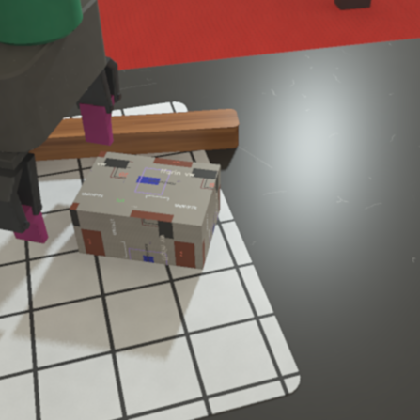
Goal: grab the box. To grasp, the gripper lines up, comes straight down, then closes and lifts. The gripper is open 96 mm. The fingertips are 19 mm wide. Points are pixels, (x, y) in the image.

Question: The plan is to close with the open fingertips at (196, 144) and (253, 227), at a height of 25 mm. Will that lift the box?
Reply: No.
